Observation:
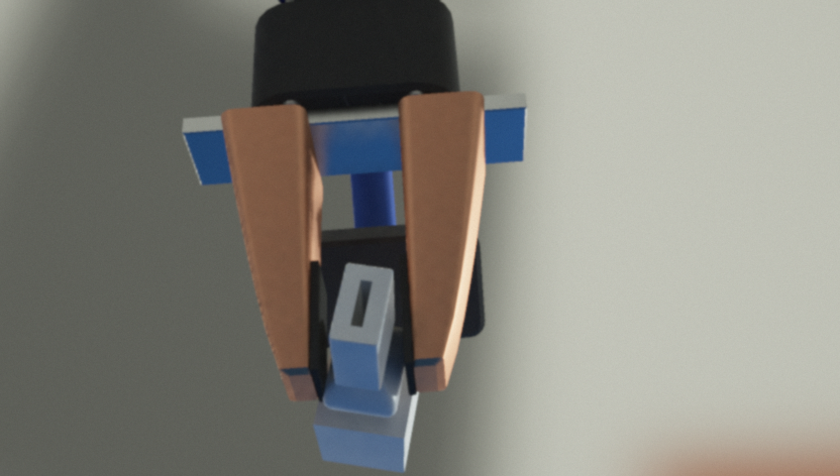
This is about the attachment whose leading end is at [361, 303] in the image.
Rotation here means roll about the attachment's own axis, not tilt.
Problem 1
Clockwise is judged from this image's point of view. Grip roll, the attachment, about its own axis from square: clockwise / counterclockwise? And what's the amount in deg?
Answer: Clockwise, 12°
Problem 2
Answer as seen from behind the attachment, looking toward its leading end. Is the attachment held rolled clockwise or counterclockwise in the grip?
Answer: Counterclockwise
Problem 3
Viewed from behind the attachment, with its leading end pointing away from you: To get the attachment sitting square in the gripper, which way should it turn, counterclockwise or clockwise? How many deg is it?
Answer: Clockwise, 12°
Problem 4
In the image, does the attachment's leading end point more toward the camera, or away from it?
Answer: Toward
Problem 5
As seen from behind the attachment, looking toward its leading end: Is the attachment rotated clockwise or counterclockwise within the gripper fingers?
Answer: Counterclockwise
